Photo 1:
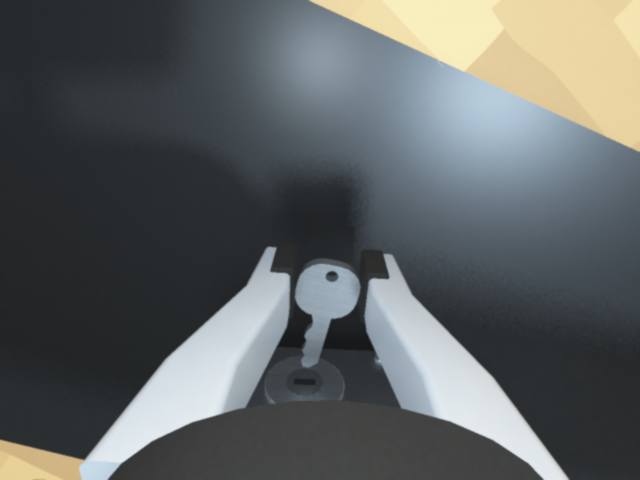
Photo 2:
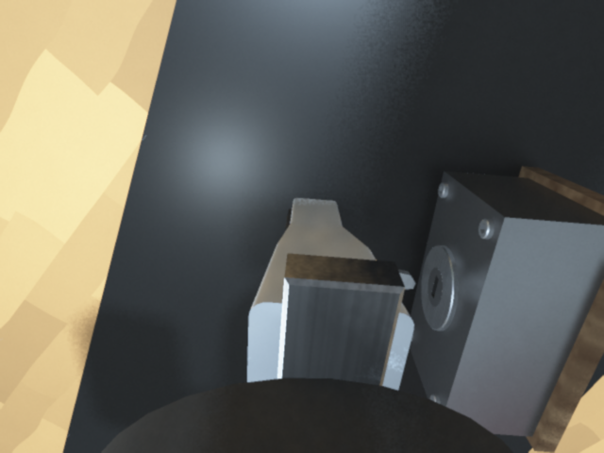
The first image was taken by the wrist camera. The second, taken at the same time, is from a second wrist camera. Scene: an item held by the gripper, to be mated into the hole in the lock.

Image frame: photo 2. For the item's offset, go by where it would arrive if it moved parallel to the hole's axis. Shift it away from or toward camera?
Toward
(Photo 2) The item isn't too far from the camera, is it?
Yes, it is.
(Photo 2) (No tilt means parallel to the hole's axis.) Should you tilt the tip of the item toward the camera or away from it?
toward
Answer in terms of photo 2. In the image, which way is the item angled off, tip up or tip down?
Tip down
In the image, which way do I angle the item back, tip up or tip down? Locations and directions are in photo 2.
Tip up
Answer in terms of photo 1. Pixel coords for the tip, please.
(305, 364)
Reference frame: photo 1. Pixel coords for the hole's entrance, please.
(304, 381)
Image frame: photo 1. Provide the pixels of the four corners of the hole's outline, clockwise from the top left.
(294, 378), (315, 379), (315, 385), (293, 384)
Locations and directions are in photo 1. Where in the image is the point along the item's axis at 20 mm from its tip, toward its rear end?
(318, 320)
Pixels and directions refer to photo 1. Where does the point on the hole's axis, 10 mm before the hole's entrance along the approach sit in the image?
(305, 360)
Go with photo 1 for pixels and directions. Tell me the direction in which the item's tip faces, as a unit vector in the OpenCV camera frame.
[-0.23, 0.87, 0.44]
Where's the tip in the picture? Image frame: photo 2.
(413, 283)
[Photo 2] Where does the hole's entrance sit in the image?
(435, 286)
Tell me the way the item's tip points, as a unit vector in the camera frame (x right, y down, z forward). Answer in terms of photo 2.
[0.97, 0.22, 0.12]
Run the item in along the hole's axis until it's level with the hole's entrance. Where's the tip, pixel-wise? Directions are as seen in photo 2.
(434, 285)
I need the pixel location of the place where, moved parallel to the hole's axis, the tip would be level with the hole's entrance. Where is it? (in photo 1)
(304, 380)
